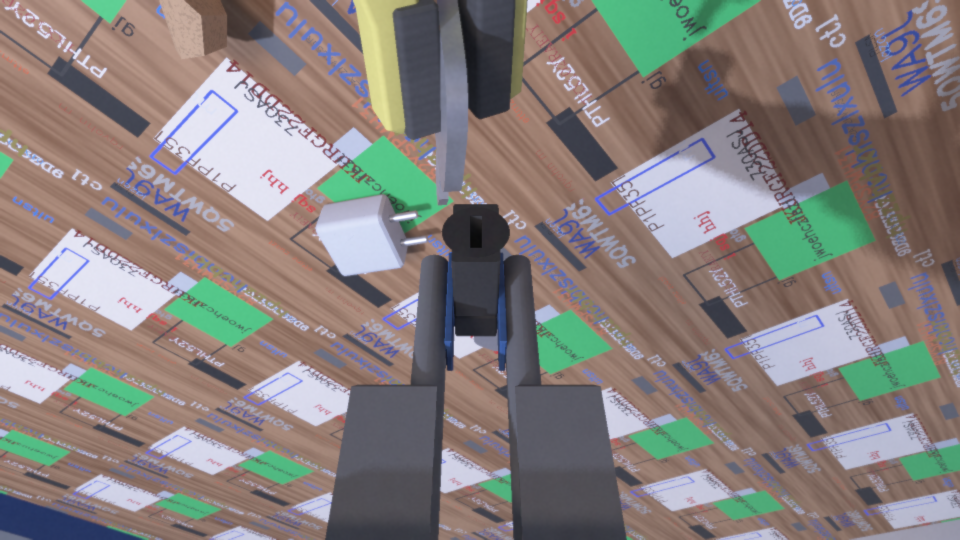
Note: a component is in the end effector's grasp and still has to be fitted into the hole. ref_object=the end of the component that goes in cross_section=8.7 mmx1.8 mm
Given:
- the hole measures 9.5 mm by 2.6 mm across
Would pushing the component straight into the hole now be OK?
Not yet. Tilt the component's tail end 4° left and 15° to the far side, pivoting on its leading end. Turn it 7° clockwise, as seen from its tail end. Move the component 7.0 mm right and 2.4 mm to the near side. Then push it straight in.
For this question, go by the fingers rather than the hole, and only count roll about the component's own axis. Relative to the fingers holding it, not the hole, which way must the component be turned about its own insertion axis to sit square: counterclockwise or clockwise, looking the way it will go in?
Counterclockwise
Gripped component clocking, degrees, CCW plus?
-19°
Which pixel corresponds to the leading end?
(441, 199)
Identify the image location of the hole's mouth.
(475, 231)
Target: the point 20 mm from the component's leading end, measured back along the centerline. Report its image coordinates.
(444, 140)
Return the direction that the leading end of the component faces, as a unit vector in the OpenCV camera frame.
[-0.08, 0.41, 0.91]
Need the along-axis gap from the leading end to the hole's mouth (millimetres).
7.3
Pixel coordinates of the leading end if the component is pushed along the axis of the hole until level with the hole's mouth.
(443, 224)
